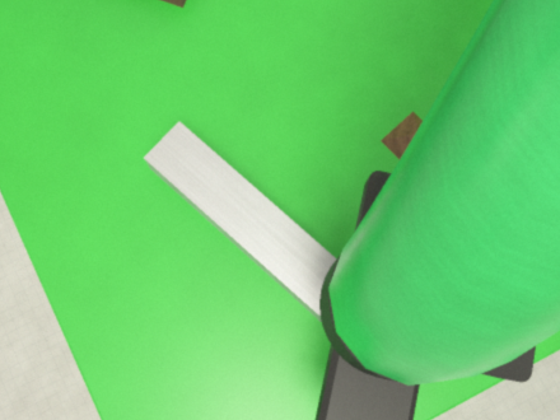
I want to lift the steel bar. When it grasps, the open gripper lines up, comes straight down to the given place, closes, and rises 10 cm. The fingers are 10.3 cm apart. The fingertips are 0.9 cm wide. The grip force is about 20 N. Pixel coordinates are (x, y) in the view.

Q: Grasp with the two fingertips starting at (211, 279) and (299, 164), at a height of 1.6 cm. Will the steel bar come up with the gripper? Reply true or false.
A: true
